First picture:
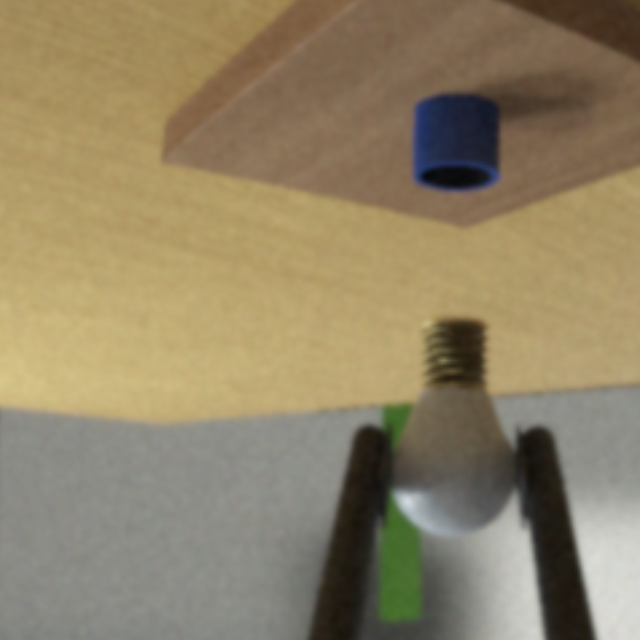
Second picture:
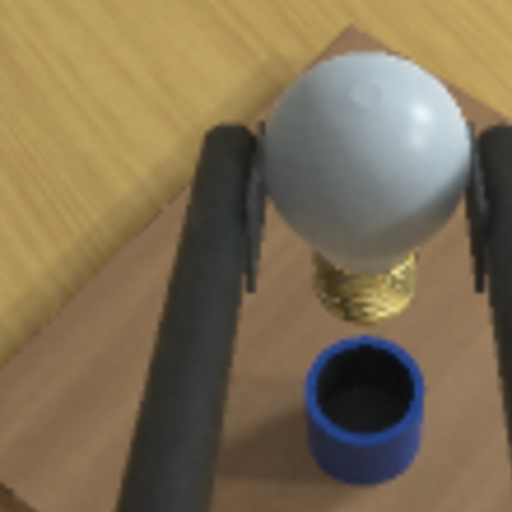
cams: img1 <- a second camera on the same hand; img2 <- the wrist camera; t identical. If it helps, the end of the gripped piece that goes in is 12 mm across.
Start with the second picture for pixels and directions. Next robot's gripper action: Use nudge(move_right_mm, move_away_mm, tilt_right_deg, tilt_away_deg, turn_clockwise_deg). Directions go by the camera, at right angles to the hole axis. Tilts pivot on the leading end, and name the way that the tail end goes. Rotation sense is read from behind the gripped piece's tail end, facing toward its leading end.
nudge(0.2, -0.1, 0, 0, 0)
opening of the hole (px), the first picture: [456, 177]
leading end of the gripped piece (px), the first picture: [455, 323]
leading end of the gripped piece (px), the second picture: [364, 283]
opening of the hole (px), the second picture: [364, 389]
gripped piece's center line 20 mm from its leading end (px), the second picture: [366, 186]
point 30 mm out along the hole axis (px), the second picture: [366, 269]
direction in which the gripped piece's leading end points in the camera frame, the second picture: [-0.02, 0.59, 0.81]
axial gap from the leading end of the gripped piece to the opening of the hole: 26.7 mm
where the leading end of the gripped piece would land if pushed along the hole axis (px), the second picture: [363, 388]
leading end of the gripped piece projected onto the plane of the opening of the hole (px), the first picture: [457, 177]
